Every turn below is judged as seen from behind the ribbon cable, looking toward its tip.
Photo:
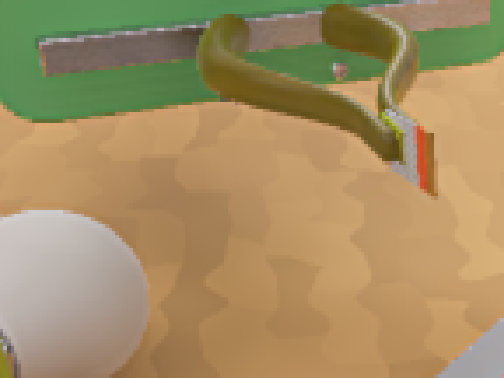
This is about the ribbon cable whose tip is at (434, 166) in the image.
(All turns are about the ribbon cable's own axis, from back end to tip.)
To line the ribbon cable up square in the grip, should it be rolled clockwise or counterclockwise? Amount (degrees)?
clockwise, 2 deg
